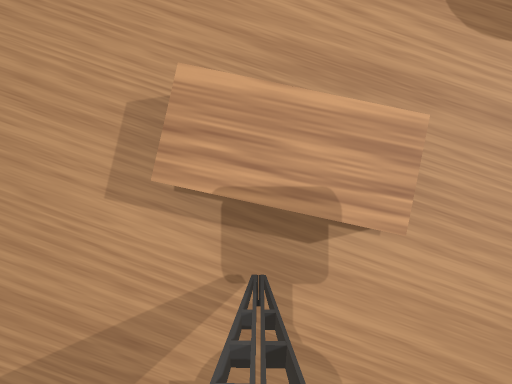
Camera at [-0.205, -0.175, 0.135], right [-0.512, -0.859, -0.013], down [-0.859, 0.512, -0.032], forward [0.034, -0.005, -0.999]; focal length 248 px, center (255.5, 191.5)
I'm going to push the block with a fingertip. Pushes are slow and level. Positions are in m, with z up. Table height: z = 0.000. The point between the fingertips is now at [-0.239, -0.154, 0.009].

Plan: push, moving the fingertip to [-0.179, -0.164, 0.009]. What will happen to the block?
It slides, and turns clockwise by about 15° (seen from above).

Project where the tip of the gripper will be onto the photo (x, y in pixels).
[214, 166]

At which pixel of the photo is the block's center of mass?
[286, 154]

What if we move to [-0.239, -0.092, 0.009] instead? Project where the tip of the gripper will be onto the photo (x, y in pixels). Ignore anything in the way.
[150, 343]

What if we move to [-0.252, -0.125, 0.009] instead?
[222, 330]

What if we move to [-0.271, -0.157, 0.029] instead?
[303, 357]

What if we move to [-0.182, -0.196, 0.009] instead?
[271, 140]
